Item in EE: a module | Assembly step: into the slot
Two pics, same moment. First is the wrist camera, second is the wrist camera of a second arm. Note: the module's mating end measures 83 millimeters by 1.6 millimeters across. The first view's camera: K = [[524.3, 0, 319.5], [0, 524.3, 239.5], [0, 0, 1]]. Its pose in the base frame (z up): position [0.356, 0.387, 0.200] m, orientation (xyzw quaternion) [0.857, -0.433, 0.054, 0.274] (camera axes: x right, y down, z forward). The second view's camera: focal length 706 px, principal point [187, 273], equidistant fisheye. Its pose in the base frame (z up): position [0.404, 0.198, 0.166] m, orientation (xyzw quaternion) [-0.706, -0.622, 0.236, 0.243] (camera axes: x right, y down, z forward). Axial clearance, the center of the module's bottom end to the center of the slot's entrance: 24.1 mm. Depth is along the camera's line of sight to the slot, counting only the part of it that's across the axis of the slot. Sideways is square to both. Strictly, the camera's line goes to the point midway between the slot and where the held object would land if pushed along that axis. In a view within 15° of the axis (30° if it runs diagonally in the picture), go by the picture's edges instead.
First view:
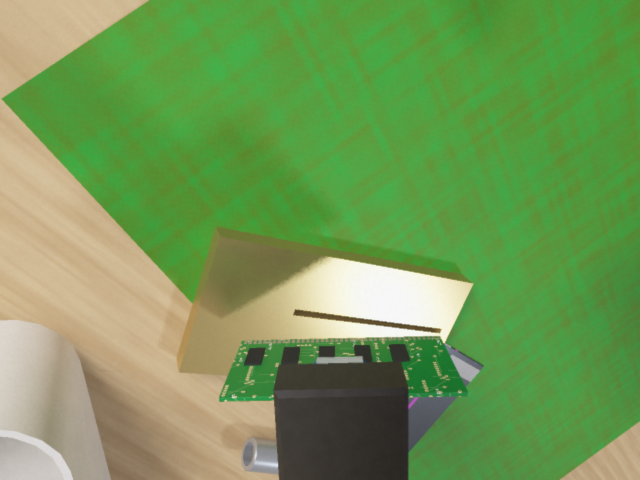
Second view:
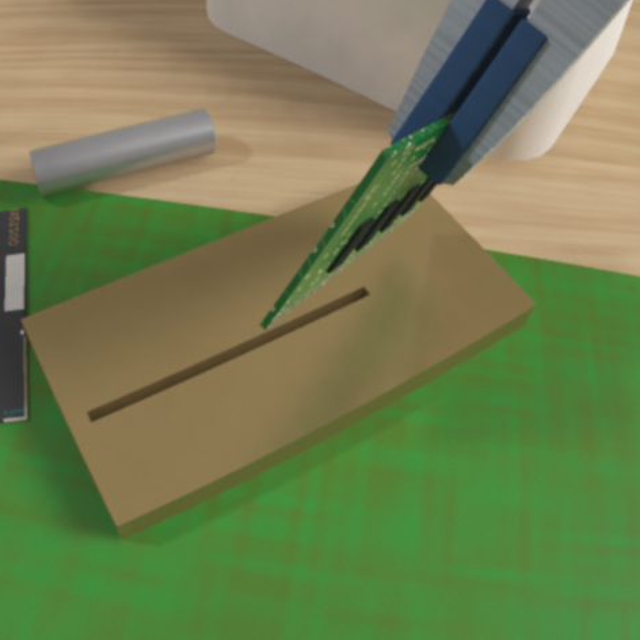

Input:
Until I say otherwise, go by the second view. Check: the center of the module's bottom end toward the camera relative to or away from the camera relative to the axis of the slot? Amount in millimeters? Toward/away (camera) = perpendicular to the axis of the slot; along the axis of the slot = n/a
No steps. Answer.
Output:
16 mm away
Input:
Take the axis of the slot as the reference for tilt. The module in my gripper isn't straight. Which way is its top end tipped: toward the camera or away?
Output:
Away from the camera.
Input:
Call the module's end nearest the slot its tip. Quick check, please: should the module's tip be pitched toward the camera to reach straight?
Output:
No
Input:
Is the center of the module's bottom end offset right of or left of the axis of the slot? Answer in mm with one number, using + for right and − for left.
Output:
25
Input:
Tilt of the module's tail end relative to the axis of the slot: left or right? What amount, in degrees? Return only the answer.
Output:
22° right
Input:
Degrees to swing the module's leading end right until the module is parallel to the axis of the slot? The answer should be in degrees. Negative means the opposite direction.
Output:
22
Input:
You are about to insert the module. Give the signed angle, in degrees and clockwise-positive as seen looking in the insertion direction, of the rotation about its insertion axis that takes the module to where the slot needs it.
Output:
+21°
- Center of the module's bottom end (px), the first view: [340, 339]
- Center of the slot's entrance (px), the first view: [372, 322]
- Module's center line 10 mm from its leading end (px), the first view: [340, 349]
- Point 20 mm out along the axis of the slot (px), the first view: [391, 346]
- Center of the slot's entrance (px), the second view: [237, 351]
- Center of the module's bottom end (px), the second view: [351, 259]
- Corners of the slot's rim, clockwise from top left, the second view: [87, 411], [362, 286], [369, 294], [92, 421]
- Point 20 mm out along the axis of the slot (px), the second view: [239, 305]
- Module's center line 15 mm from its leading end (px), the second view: [383, 216]
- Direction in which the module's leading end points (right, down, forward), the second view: [-0.37, 0.66, 0.65]
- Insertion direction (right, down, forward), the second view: [0.03, 0.64, 0.77]
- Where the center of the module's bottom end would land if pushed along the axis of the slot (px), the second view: [338, 316]
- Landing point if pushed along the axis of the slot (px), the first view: [321, 308]
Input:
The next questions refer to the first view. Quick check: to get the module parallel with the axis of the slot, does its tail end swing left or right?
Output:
Right
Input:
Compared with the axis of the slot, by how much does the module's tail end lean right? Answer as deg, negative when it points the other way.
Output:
-11
